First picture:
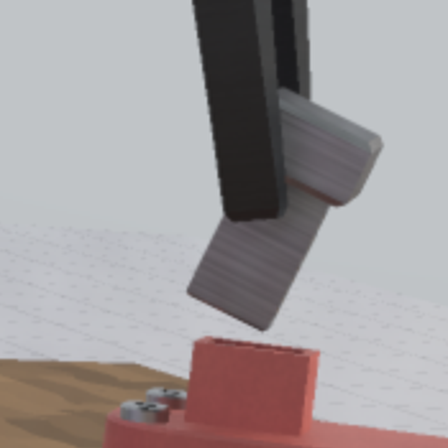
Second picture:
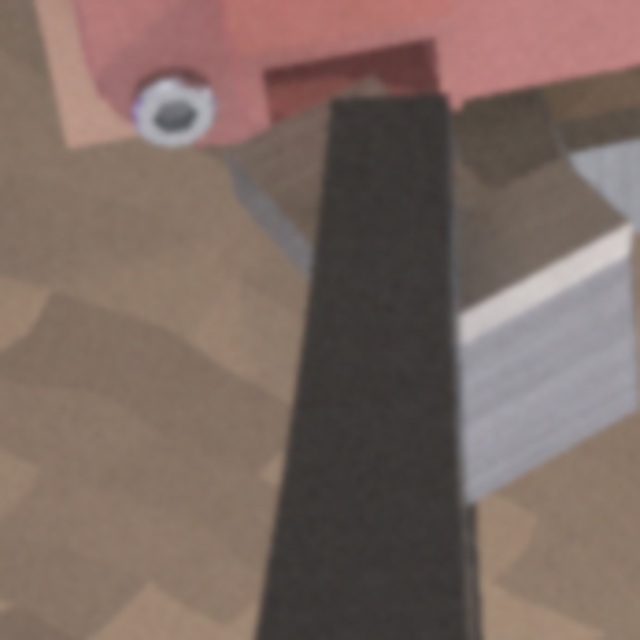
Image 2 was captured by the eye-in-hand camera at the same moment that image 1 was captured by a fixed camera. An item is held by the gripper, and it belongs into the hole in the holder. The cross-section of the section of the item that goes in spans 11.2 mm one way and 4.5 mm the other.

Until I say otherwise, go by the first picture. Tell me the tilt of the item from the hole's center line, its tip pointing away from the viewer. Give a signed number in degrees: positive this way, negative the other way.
4
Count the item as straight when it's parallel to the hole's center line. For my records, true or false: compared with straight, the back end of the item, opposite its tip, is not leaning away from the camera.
True
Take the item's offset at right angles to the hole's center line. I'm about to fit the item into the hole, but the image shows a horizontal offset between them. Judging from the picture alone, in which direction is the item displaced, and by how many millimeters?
Left, 4.2 mm.
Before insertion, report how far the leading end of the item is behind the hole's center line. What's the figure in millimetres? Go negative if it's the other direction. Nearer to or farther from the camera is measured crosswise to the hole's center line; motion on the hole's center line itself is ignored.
0.5
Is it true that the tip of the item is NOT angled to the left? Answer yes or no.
no
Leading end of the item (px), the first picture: (227, 311)
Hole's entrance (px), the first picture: (257, 346)
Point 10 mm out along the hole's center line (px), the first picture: (266, 267)
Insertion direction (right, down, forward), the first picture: [-0.12, 0.99, 0.02]
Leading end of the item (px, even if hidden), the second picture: (301, 133)
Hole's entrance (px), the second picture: (352, 82)
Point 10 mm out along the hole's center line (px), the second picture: (383, 177)
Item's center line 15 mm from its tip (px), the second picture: (422, 262)
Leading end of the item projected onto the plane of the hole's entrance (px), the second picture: (290, 98)
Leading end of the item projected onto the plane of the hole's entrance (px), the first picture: (223, 341)
